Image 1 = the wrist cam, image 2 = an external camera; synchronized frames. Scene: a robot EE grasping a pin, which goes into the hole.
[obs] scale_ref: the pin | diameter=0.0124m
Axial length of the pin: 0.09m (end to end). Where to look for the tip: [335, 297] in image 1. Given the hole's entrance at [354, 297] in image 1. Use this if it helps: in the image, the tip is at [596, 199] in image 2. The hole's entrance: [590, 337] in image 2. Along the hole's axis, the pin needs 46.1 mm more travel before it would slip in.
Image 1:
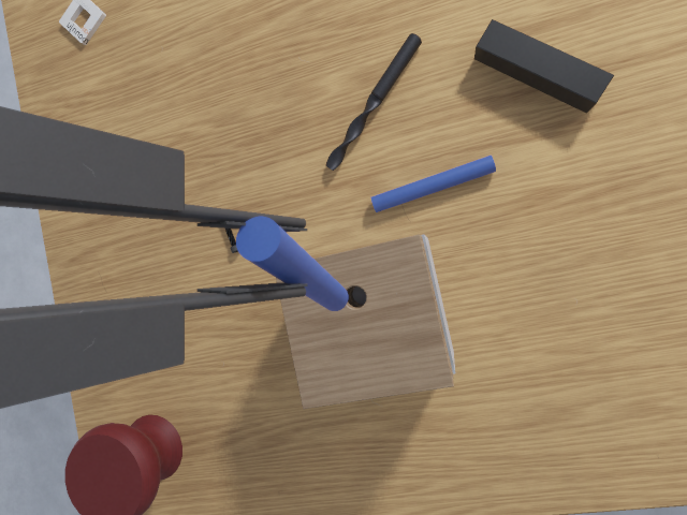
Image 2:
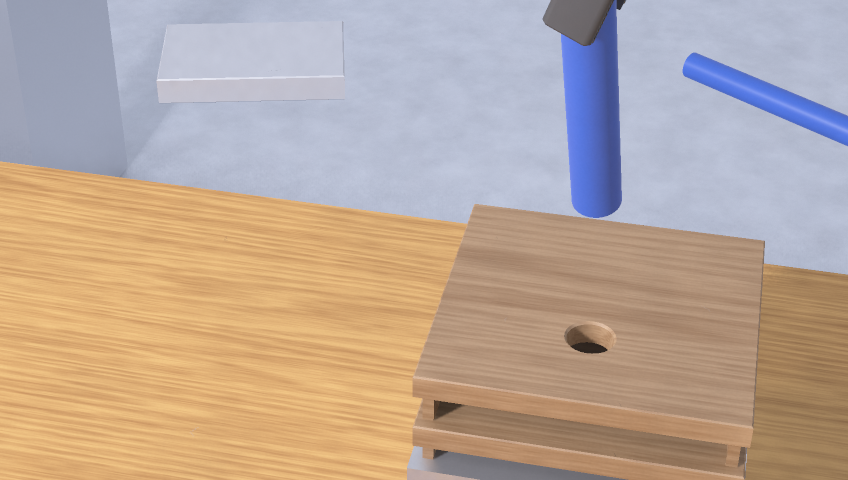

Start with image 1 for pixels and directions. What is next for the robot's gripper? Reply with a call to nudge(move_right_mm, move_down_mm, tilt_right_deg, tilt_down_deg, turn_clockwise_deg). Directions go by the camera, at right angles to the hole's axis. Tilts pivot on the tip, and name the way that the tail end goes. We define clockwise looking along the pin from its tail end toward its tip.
nudge(-0.3, 4.1, -1, 15, 0)
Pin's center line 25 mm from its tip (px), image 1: [321, 287]
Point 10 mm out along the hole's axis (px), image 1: [351, 299]
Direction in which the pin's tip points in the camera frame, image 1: [0.20, 0.26, 0.94]
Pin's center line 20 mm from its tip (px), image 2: [594, 141]
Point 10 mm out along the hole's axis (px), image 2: [592, 307]
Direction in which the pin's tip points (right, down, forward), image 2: [0.12, 0.66, 0.74]
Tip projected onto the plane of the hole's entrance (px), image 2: [584, 345]
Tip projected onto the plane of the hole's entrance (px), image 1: [355, 290]
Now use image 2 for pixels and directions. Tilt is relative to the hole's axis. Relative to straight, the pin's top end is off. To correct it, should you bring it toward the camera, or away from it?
away
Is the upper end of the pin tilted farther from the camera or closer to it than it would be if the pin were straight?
closer
